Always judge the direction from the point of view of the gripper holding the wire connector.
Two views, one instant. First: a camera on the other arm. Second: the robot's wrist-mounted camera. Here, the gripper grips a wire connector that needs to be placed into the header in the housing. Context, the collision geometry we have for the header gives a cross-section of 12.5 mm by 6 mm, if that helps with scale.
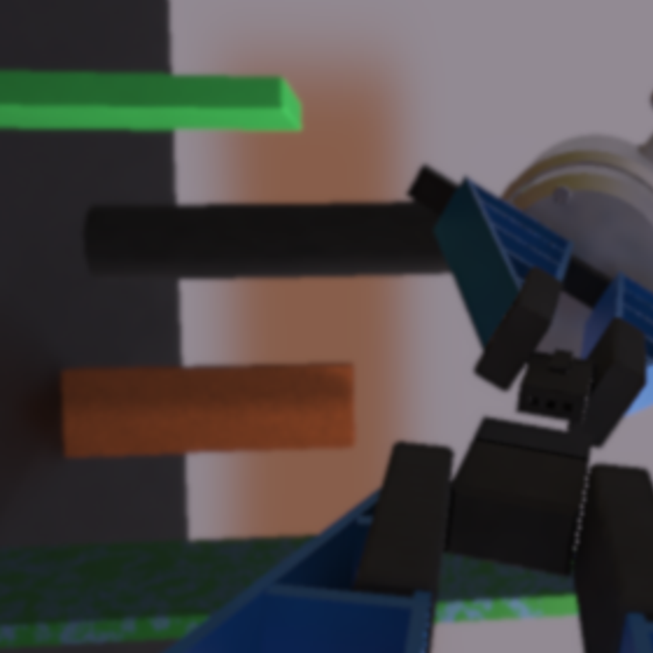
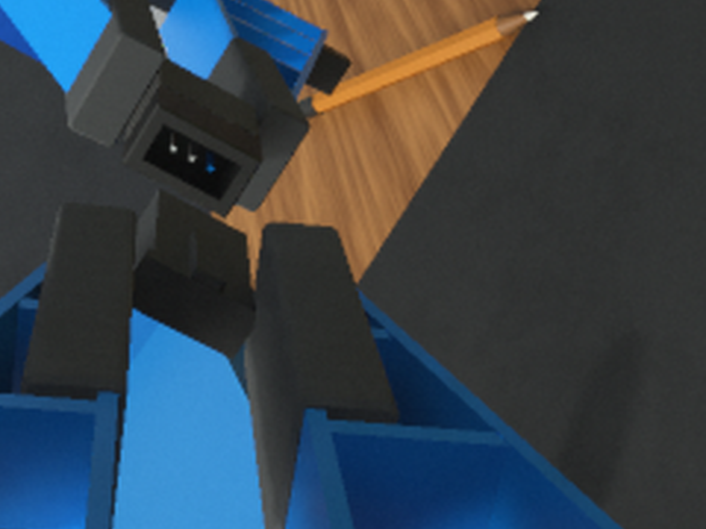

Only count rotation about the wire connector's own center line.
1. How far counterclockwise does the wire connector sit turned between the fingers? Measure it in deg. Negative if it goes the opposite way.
-24
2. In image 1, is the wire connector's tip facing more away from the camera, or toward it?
toward
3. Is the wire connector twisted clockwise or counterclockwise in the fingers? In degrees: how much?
clockwise, 24 degrees
